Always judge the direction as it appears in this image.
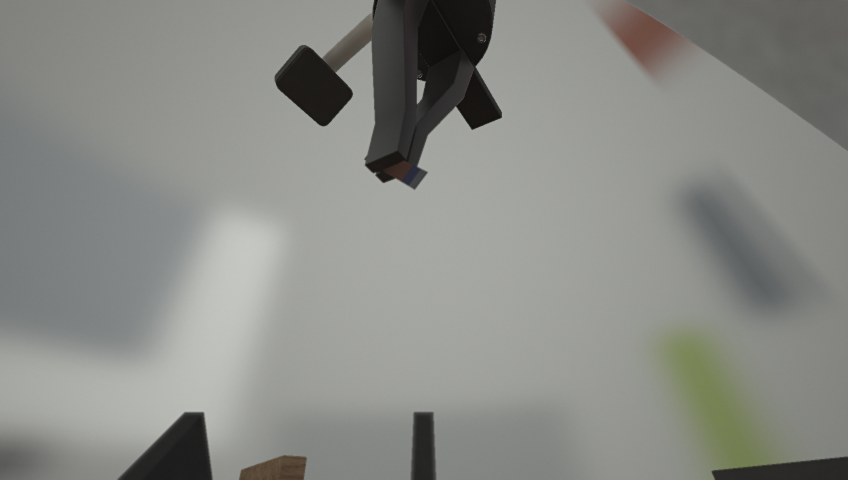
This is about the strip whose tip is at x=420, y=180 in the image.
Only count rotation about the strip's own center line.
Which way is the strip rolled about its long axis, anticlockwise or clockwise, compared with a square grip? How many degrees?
Anticlockwise, 4.9°

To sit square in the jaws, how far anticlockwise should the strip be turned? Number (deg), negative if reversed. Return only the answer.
-4.9
